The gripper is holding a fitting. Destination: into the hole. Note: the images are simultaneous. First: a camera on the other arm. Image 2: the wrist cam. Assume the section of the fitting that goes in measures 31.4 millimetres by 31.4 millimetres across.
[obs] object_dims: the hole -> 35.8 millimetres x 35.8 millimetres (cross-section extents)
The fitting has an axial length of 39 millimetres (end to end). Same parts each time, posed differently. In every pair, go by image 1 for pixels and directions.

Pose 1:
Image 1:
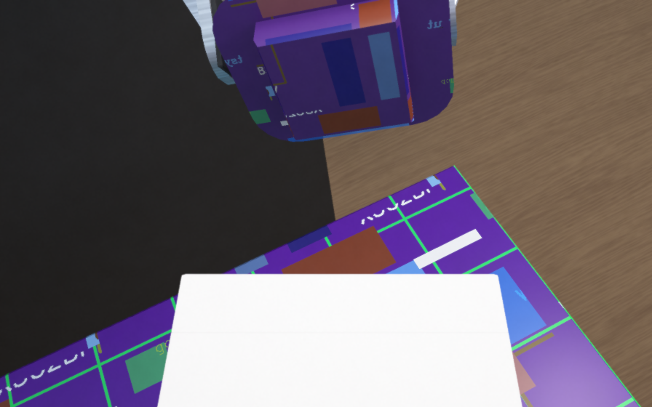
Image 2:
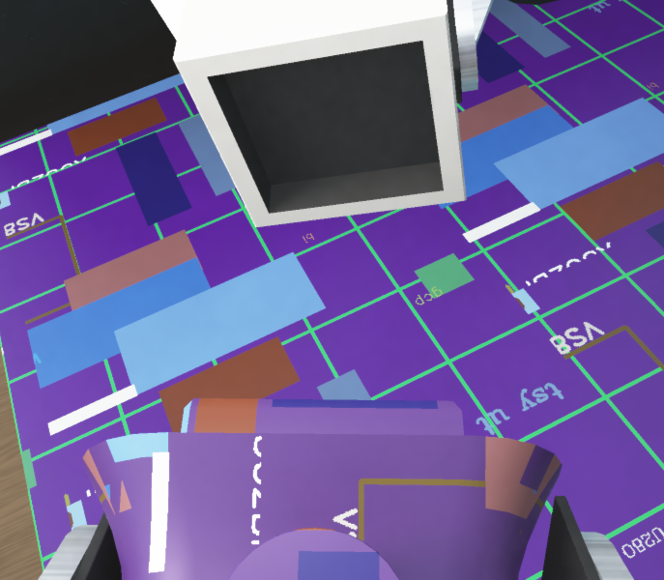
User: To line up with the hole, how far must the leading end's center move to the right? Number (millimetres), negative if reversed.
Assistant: 0.0
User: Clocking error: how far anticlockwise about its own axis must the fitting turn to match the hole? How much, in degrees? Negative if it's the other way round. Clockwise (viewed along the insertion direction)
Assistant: 12.3
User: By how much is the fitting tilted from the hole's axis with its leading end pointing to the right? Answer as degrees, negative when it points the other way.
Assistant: 0.0
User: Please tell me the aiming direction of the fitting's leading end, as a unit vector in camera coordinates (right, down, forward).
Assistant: [0.00, 0.82, -0.57]

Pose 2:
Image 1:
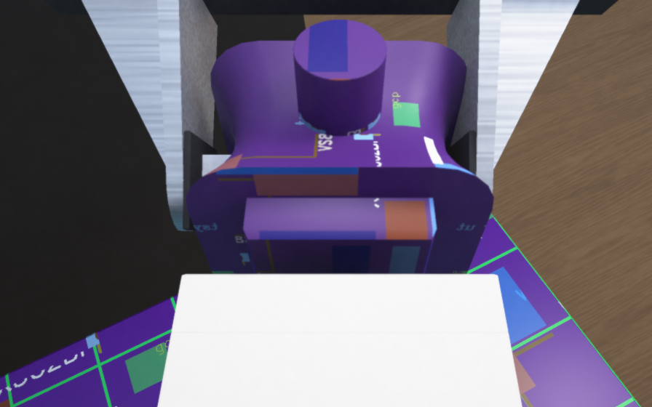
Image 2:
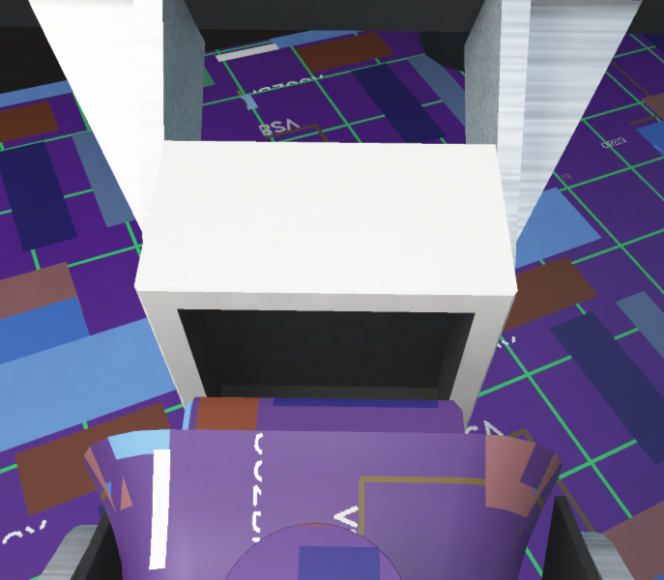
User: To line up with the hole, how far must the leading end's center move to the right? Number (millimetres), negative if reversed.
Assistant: 0.0
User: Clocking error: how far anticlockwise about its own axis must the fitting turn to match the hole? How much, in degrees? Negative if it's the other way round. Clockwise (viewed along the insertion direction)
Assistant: 0.0
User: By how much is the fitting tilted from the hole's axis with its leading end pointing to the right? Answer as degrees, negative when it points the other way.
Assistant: 0.0
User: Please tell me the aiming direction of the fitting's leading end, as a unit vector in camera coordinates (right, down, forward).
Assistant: [0.00, 0.82, -0.57]

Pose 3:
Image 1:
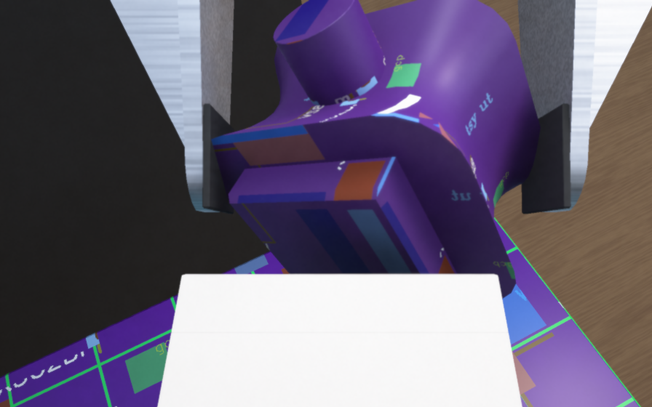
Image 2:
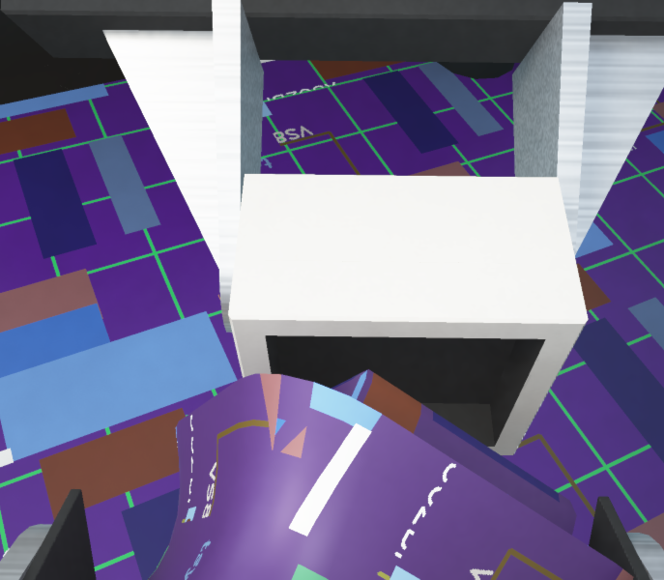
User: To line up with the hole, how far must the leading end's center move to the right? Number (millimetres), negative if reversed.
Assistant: 0.5
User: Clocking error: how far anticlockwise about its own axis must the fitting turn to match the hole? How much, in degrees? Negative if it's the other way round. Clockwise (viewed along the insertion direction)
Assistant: 28.5
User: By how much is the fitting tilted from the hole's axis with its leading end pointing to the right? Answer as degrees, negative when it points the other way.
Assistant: -21.9
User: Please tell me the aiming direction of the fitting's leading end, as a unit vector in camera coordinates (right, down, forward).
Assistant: [-0.37, 0.76, -0.53]

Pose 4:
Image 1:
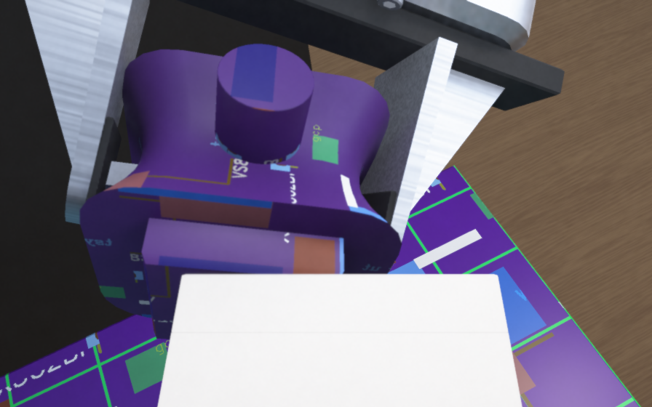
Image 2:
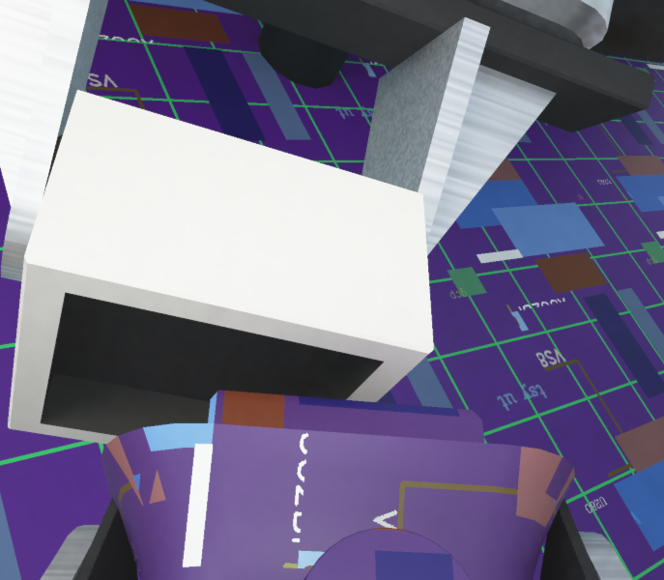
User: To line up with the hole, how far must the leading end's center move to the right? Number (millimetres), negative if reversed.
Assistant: 17.9
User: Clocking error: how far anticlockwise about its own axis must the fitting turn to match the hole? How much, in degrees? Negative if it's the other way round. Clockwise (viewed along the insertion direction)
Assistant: -12.3
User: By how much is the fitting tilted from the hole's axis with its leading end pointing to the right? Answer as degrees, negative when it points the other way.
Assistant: 0.8
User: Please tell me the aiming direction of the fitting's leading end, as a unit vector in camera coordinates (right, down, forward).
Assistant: [0.01, 0.82, -0.57]
